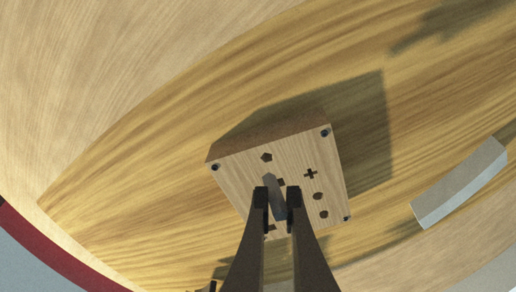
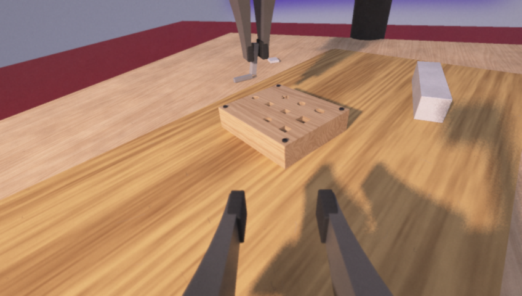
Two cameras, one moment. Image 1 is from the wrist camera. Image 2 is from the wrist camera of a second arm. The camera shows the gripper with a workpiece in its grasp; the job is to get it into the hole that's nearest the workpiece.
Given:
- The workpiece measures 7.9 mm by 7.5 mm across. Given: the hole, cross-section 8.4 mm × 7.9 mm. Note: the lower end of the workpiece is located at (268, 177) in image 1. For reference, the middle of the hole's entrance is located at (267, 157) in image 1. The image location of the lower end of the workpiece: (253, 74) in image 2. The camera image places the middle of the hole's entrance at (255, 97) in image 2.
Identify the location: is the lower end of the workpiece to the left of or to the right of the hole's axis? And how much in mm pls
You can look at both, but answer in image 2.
0.2 mm left
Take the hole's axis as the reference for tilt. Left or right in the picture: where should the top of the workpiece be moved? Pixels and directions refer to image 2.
Left
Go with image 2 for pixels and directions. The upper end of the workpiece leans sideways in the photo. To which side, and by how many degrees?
Right, 10°
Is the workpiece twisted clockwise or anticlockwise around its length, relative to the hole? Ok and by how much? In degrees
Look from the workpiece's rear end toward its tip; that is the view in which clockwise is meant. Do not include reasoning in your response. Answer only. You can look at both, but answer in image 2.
19° clockwise
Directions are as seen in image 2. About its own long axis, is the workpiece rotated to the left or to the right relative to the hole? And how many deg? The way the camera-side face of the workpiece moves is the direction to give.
19° left
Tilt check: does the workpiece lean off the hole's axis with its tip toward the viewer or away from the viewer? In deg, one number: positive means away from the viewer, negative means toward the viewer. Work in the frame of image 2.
-8
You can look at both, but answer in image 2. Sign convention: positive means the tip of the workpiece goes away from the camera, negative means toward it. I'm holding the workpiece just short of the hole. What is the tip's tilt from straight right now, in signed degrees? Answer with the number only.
-8
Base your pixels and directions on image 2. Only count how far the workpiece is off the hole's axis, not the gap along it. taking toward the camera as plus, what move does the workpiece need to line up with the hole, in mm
+4.7 mm
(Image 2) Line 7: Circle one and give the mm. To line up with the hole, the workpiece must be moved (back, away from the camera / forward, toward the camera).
Forward, toward the camera, 4.7 mm
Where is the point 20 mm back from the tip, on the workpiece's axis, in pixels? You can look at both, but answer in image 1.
(276, 200)
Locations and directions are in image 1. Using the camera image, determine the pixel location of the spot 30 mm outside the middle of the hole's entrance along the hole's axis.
(266, 189)
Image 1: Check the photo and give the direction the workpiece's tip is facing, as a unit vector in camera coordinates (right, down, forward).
[-0.15, -0.47, 0.87]
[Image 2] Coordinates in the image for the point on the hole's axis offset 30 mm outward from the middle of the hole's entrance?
(253, 71)
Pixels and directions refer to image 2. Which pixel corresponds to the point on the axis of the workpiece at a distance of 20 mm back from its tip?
(254, 54)
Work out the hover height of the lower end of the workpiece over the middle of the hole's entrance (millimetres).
25.3
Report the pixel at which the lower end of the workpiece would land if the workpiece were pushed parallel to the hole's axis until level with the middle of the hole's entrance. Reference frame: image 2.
(254, 95)
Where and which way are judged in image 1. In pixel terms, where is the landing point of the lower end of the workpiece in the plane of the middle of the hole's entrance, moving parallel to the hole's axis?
(268, 152)
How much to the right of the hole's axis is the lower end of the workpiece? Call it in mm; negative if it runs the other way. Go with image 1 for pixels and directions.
1.0
